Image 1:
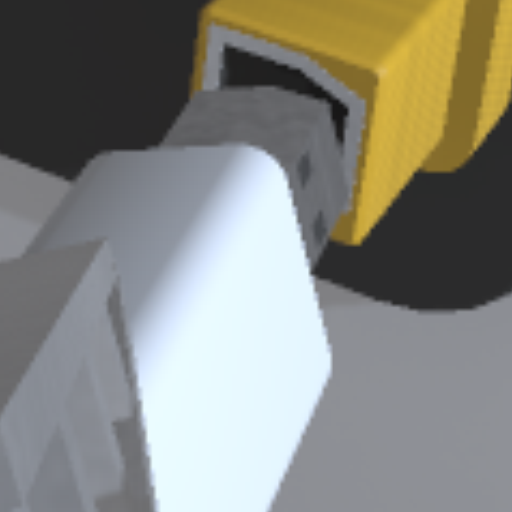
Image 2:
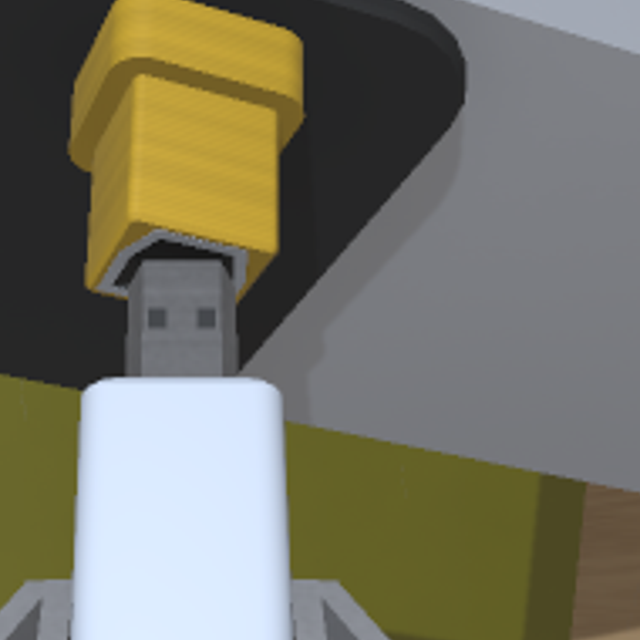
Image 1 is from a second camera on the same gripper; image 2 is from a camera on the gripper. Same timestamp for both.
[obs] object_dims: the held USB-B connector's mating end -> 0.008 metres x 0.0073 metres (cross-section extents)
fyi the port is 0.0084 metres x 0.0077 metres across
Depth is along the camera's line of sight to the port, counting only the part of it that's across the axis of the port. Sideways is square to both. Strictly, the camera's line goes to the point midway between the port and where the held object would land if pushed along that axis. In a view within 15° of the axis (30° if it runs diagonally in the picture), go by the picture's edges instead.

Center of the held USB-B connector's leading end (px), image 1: (276, 150)
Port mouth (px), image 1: (278, 129)
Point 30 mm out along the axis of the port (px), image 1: (1, 432)
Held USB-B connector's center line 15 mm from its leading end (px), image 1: (190, 298)
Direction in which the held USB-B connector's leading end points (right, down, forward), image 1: [0.35, -0.35, 0.87]
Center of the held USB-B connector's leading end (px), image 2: (181, 290)
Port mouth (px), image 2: (179, 272)
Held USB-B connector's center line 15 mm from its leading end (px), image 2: (181, 455)
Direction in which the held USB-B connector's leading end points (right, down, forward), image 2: [0.00, -0.84, 0.55]
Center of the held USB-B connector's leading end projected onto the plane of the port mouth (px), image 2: (182, 267)
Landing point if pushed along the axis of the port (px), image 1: (291, 133)
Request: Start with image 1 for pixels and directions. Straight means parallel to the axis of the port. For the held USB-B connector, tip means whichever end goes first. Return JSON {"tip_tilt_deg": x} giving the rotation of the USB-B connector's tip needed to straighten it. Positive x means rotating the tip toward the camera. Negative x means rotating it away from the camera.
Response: {"tip_tilt_deg": 4.9}
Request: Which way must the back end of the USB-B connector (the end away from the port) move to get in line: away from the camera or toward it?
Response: Away from the camera
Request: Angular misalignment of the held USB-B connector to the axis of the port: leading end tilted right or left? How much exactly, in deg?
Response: 6.4° left
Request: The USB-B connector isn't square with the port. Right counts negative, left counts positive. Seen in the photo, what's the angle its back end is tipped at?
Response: -6.4°
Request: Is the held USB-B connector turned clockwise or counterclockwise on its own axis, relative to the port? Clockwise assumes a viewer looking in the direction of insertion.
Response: Counterclockwise
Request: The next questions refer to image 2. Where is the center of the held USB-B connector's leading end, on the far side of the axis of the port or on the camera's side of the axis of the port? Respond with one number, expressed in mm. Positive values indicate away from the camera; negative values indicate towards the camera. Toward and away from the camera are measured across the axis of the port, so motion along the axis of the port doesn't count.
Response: -1
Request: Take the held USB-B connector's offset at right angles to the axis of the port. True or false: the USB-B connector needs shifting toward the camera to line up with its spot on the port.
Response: False
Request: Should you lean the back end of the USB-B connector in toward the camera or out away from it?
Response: away
